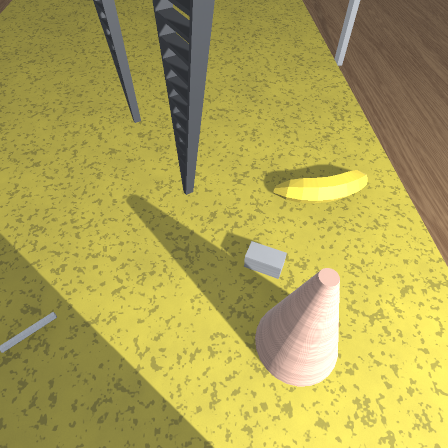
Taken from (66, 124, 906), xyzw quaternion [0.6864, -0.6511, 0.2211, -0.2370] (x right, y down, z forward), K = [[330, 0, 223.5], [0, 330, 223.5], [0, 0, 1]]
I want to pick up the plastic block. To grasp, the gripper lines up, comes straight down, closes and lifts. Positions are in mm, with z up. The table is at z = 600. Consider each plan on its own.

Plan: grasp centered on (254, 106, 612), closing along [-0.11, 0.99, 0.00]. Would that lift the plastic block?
No

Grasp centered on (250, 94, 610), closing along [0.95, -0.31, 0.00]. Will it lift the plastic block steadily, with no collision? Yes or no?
Yes

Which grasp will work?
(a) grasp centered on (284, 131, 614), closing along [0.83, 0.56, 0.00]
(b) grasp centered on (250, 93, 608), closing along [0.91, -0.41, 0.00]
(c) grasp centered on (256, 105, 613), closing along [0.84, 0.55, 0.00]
(b)

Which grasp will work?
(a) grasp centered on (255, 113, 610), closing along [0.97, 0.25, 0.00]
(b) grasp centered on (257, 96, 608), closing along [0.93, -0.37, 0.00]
(b)

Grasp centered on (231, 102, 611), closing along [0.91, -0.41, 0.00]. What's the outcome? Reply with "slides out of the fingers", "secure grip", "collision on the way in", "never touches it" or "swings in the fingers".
secure grip

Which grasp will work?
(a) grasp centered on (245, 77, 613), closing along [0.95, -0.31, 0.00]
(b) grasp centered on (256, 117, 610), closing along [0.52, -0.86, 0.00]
(a)

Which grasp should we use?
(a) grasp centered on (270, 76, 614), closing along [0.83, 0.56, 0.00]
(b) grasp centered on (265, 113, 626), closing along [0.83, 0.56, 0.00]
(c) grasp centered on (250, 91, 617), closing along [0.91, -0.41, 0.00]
(c)
